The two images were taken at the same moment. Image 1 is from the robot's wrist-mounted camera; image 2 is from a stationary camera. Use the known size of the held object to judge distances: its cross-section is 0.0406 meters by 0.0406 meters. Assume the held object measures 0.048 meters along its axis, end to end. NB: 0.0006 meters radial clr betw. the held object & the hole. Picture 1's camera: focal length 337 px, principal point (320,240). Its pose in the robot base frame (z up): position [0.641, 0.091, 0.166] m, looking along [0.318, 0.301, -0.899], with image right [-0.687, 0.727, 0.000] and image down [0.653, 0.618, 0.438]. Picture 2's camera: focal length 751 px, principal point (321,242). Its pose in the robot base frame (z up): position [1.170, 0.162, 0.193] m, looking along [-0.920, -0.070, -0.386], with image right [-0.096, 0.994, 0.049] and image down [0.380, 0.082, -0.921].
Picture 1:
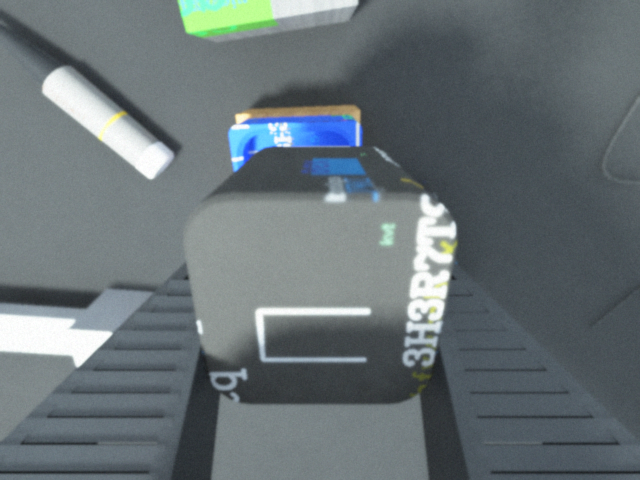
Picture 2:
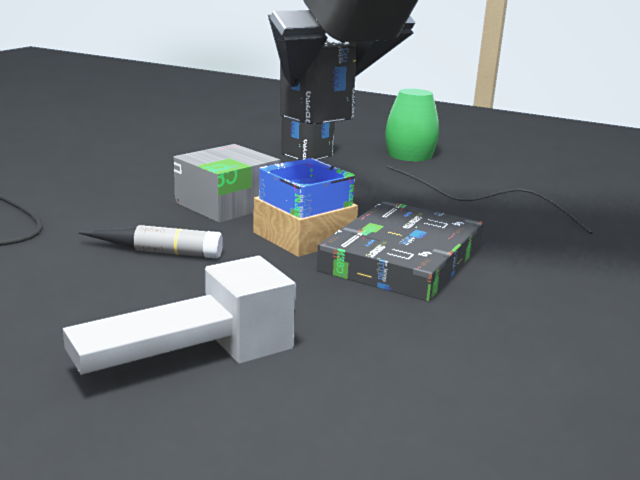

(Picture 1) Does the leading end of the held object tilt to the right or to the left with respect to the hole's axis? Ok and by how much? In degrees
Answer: 0 degrees
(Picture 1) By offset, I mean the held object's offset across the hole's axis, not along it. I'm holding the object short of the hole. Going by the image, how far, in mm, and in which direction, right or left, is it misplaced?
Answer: 8.0 mm, right
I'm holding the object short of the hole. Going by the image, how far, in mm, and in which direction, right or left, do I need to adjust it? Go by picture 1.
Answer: 8.0 mm, left
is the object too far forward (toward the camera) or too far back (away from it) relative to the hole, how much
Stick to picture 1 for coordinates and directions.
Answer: too far forward, 3.6 mm
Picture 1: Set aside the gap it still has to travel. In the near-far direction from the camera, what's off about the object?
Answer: It's too near the camera.
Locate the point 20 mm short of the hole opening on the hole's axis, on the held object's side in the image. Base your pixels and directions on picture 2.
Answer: (308,143)
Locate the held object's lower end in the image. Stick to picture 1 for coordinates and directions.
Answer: (319,217)
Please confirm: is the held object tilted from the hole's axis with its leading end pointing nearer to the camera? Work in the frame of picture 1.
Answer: no
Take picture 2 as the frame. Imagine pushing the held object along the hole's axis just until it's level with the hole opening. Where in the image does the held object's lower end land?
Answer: (314,168)
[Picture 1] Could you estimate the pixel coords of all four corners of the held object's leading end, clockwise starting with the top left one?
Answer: (247,148), (392,148), (381,275), (258,275)
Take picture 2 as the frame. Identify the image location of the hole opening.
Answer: (307,171)
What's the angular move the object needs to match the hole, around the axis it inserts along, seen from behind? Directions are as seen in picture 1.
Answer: 2 degrees counterclockwise
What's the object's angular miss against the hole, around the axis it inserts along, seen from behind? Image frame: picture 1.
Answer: 2 degrees clockwise
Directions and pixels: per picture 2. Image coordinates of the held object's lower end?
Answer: (316,116)
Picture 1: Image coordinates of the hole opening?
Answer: (298,188)
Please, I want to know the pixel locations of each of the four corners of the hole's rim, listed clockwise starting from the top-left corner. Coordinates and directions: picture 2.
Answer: (264,168), (311,159), (349,174), (302,184)
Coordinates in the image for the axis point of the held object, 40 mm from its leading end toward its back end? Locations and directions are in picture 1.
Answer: (320,289)
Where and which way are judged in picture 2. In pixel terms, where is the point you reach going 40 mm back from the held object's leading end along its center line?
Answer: (317,56)
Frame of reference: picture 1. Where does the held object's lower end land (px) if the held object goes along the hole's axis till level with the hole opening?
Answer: (319,181)
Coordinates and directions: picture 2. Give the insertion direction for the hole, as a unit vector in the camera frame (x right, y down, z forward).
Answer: [-0.05, 0.92, 0.39]
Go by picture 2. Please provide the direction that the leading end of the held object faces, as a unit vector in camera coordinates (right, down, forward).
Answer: [-0.02, 0.94, 0.35]
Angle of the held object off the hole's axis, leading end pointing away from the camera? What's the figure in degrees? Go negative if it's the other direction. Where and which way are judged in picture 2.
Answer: -2
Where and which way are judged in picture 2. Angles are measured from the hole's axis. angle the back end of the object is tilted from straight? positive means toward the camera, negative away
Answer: -2°
